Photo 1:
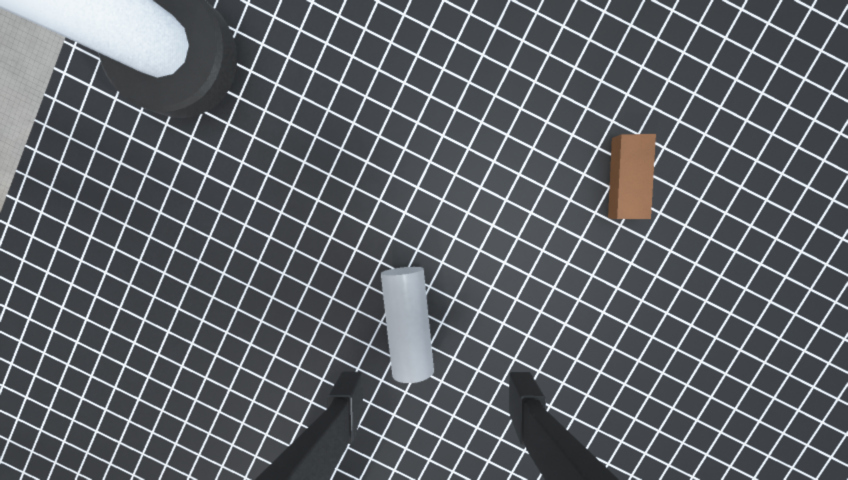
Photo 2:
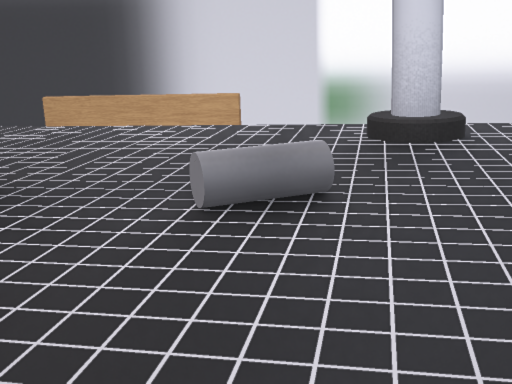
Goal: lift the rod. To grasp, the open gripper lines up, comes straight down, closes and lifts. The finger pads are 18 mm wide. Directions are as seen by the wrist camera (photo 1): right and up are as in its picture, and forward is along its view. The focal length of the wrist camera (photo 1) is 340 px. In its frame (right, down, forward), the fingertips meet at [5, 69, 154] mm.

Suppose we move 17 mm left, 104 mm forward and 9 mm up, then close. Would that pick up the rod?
Yes

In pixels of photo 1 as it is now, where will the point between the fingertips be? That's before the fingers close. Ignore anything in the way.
[408, 319]

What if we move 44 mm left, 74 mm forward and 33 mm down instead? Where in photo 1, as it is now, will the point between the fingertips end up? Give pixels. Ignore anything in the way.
[365, 392]

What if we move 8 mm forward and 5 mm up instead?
[434, 375]

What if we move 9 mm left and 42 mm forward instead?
[418, 360]
